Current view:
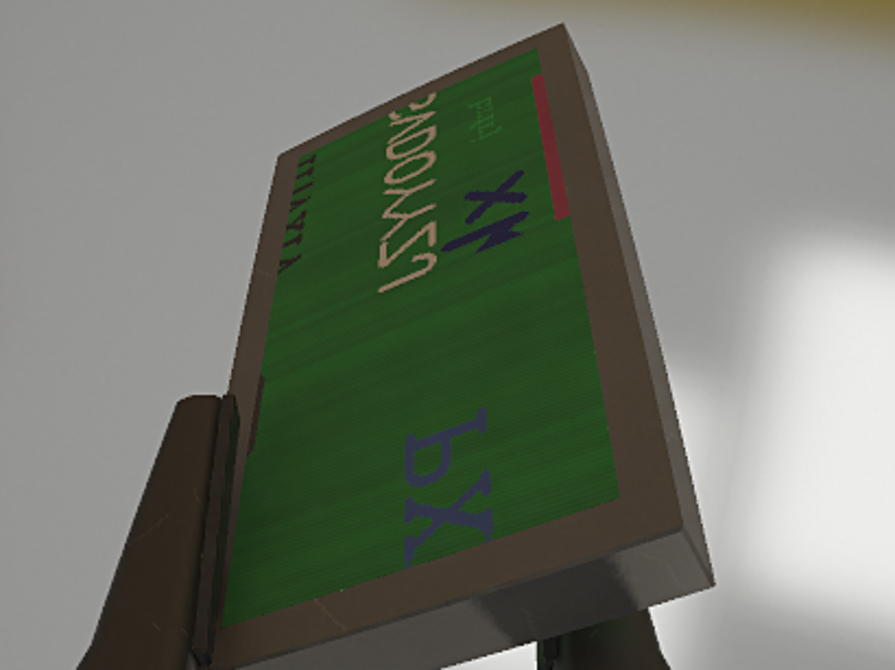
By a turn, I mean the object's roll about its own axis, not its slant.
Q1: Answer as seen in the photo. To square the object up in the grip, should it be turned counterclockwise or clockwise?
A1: Clockwise
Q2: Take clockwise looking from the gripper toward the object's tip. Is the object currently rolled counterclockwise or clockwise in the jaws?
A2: Counterclockwise
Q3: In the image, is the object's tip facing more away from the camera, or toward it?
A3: Away
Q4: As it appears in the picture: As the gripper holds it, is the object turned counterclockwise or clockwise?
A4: Counterclockwise
